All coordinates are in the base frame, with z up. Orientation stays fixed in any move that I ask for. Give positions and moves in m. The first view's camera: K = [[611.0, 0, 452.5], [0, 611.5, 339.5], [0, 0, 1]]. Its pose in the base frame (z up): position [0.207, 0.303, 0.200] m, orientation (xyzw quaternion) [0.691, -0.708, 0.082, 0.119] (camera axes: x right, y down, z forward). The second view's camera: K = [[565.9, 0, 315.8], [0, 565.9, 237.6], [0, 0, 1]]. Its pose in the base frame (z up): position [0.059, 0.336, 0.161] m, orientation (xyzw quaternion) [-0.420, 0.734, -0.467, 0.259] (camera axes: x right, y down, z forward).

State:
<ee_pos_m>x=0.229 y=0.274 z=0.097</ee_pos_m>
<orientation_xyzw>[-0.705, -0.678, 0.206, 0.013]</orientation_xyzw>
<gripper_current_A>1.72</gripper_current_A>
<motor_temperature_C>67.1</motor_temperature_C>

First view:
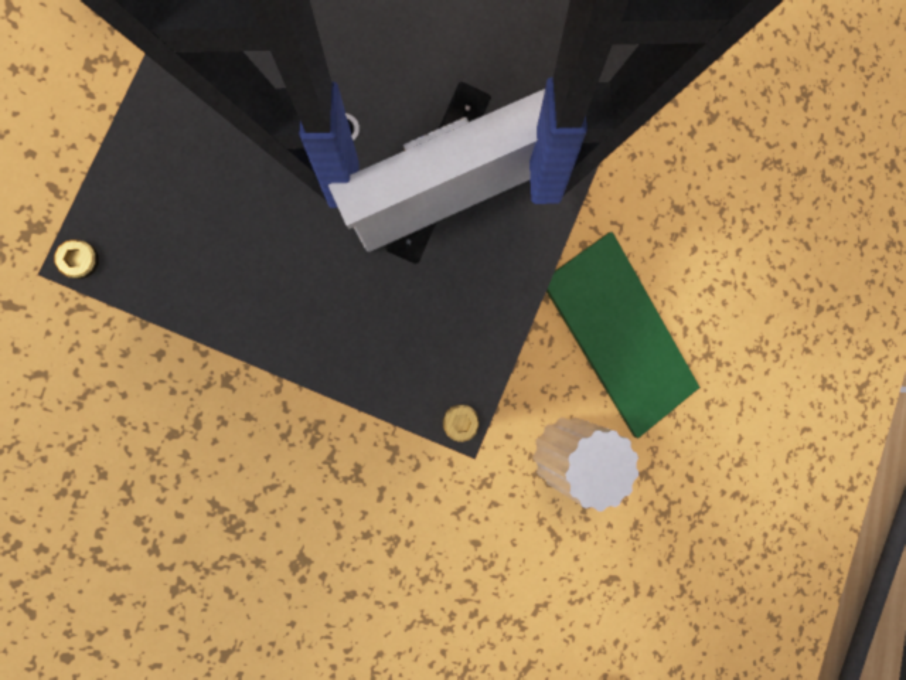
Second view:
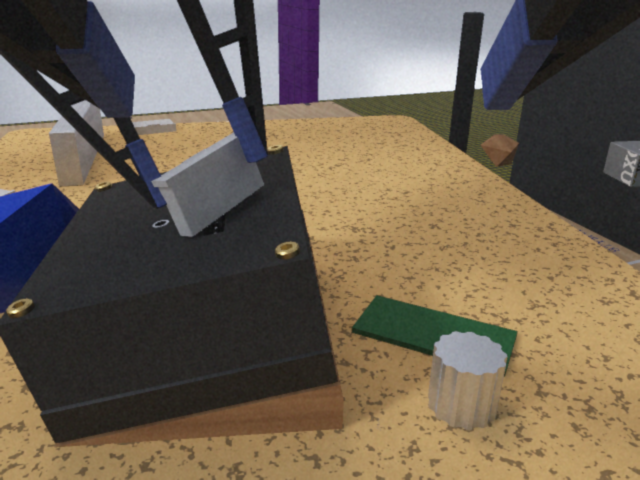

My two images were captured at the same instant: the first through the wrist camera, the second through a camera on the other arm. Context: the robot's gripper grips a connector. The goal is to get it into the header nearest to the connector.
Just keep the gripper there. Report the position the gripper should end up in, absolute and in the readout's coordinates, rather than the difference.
x=0.229 y=0.274 z=0.097

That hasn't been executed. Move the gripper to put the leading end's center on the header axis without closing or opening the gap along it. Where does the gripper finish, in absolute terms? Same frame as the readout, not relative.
x=0.235 y=0.275 z=0.096

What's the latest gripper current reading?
1.72 A
